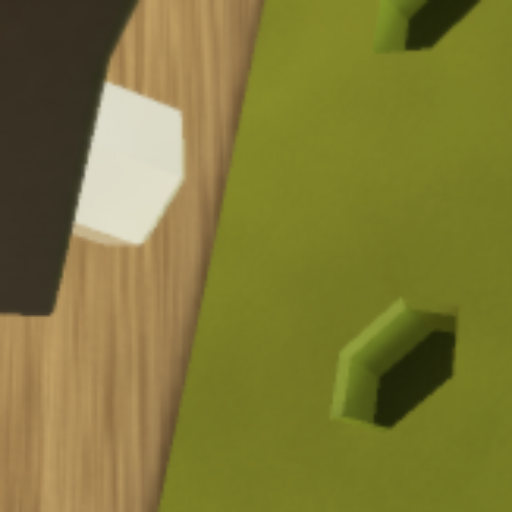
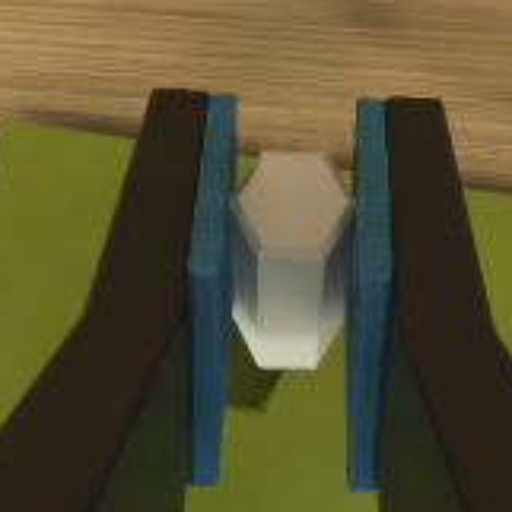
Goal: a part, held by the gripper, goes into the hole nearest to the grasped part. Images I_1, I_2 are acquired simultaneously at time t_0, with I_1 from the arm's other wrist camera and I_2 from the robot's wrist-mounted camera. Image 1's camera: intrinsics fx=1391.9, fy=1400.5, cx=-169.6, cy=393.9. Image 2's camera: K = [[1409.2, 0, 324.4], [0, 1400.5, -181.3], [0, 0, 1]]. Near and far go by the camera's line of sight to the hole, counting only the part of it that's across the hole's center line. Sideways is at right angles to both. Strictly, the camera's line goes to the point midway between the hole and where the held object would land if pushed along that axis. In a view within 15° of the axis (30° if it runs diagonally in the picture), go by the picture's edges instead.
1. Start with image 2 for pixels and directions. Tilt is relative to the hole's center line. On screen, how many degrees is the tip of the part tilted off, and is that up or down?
9°, down
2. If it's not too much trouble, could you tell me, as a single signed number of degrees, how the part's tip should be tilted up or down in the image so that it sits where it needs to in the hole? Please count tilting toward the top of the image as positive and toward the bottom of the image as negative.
+9°
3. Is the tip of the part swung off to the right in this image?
Yes.
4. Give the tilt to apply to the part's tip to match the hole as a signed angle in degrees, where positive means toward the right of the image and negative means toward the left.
-11°
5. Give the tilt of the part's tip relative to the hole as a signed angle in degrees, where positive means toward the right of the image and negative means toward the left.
+11°
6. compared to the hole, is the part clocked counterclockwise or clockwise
counterclockwise
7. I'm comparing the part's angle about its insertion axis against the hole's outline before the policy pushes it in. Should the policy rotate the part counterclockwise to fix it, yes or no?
No.
